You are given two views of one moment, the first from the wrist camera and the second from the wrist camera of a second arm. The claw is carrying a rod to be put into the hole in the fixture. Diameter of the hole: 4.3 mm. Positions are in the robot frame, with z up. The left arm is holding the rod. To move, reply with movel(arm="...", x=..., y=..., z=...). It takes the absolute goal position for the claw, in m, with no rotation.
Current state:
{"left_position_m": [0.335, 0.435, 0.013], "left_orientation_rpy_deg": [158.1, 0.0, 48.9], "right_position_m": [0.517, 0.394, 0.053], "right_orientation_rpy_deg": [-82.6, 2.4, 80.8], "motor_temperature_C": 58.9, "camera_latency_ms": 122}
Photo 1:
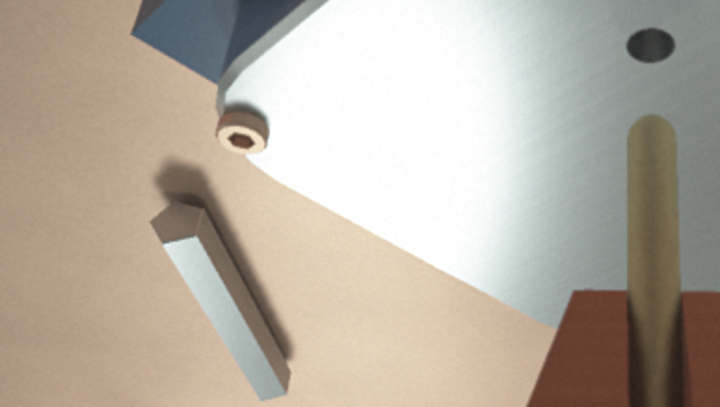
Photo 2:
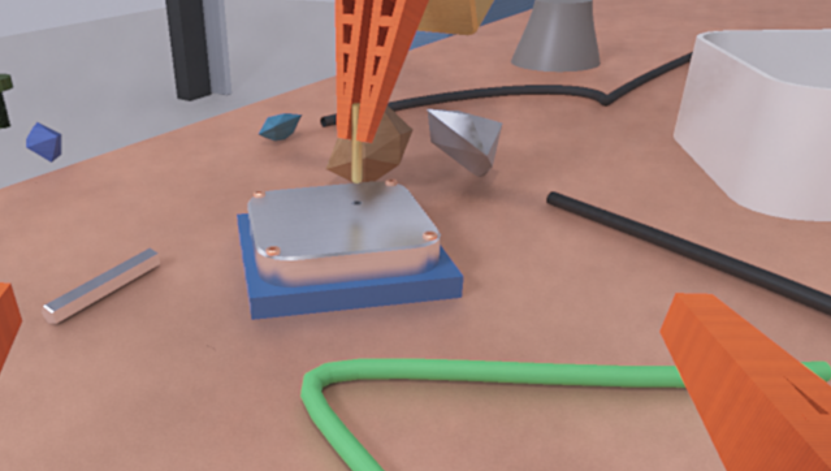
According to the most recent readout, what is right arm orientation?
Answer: [-82.6, 2.4, 80.8]
